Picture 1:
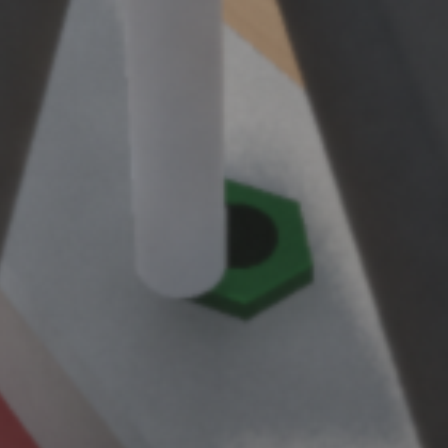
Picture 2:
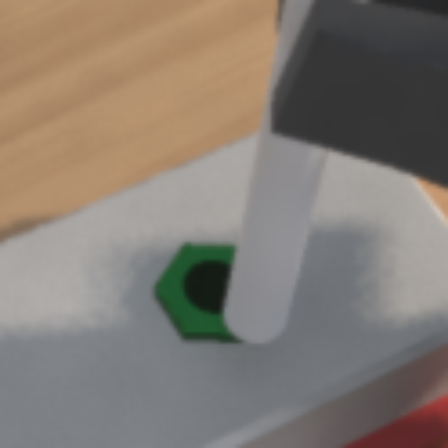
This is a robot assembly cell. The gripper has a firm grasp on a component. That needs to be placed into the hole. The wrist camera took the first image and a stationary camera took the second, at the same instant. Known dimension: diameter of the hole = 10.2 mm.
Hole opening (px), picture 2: [214, 286]
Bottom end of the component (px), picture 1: [180, 262]
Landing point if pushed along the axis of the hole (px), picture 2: [253, 325]
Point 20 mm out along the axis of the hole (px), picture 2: [226, 218]
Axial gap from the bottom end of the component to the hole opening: 3.0 mm

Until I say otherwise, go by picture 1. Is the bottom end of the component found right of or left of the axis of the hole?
Left

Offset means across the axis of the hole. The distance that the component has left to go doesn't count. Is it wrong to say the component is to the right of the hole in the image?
Yes
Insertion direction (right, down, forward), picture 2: [-0.06, 0.58, 0.81]
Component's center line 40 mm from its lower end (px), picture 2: [287, 172]
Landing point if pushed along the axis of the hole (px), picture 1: [181, 281]
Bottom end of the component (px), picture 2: [255, 315]
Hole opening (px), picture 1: [234, 235]
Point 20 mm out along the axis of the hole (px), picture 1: [234, 104]
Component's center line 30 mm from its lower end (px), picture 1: [174, 54]

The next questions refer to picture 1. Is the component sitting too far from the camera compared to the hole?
No

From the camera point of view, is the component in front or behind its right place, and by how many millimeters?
In front, 6.8 mm
